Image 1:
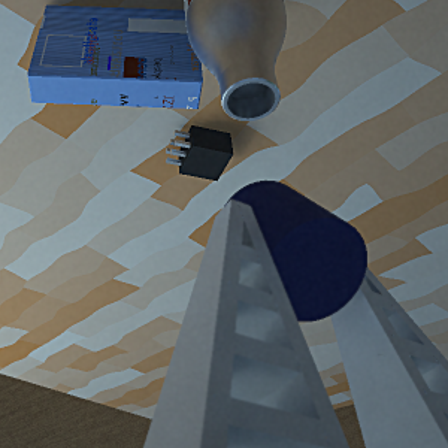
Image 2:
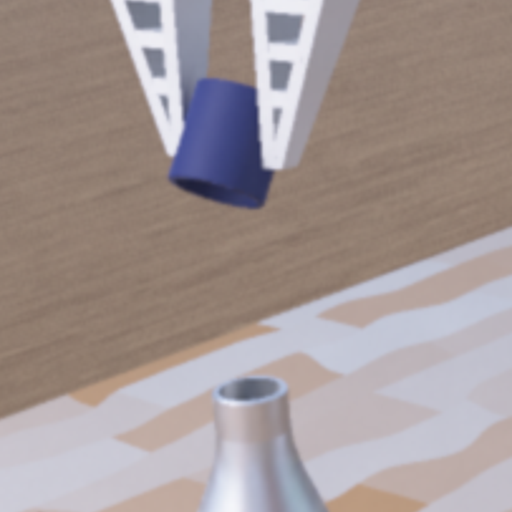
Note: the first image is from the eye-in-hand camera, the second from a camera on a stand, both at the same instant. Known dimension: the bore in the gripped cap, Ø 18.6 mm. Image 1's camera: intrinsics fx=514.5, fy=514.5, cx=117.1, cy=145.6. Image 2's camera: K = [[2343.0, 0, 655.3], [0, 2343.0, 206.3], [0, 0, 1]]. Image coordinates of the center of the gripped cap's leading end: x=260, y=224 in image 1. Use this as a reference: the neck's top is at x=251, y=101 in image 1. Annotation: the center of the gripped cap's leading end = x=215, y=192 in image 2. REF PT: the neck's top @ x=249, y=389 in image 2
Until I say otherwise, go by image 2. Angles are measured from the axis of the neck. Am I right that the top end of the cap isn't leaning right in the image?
No
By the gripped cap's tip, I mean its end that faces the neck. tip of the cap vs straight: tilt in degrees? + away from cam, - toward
-28.1°
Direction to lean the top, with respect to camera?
Toward the camera.
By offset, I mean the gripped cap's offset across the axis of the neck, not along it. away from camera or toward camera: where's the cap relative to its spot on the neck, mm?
away from camera, 2.5 mm
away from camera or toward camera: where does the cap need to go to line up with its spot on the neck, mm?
toward camera, 2.5 mm
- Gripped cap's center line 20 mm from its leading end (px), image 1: x=308, y=264
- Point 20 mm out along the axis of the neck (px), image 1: x=260, y=150
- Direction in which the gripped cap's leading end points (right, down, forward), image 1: [-0.21, -0.25, 0.95]
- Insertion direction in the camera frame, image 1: [0.05, -0.72, 0.69]
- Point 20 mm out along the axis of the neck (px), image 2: x=242, y=305
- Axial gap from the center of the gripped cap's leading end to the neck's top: 45.7 mm
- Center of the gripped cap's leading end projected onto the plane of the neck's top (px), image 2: x=233, y=386
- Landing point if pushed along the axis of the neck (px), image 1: x=238, y=96
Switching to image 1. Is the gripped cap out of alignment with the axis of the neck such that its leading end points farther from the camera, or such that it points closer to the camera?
Farther
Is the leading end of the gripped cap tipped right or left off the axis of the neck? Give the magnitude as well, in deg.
Left, 23.2 degrees
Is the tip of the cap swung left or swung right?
It's swung left.
